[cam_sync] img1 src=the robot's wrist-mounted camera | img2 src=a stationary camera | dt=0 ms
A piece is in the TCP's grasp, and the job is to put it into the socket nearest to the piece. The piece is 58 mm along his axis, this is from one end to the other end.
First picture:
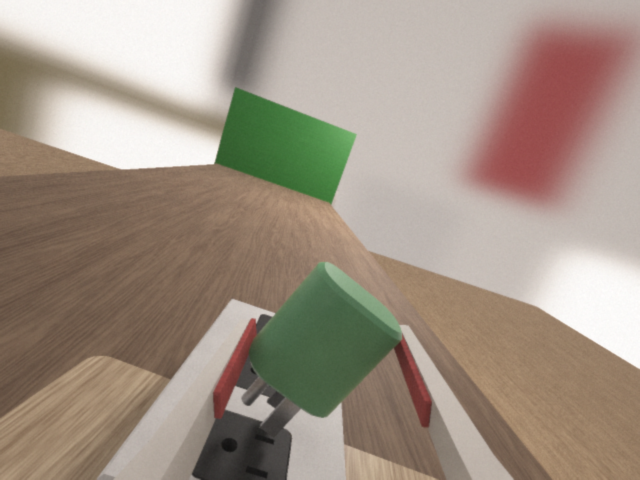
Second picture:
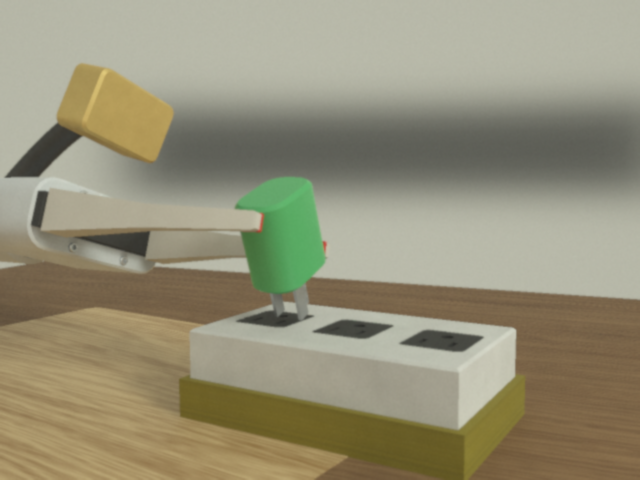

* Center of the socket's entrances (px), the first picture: (246, 450)
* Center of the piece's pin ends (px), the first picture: (258, 410)
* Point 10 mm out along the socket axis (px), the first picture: (255, 426)
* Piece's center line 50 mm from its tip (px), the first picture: (347, 312)
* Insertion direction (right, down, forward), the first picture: [-0.34, 0.92, 0.20]
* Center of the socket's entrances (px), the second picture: (275, 318)
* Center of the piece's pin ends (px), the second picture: (297, 309)
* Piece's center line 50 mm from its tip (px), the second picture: (276, 208)
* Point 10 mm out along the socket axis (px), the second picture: (275, 297)
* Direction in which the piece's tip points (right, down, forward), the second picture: [0.17, 0.90, 0.40]
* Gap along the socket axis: 5 mm
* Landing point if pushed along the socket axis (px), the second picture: (297, 321)
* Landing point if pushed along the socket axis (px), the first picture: (254, 422)
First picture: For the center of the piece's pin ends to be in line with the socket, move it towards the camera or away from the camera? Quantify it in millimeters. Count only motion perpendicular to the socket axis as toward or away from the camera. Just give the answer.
Towards, 12 mm
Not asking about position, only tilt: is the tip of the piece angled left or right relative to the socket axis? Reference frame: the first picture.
Left
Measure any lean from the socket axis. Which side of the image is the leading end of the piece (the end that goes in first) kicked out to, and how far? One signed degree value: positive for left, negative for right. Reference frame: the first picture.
20°
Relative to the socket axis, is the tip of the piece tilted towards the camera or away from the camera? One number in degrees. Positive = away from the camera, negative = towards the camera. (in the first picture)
-2
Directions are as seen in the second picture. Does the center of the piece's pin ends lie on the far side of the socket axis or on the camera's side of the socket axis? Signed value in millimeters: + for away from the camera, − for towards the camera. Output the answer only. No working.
-7
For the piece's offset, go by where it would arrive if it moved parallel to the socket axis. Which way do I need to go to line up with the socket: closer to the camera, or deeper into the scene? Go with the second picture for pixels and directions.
Deeper into the scene.
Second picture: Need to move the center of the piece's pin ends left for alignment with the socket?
Yes
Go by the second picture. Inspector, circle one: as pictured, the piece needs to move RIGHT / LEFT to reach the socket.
Left
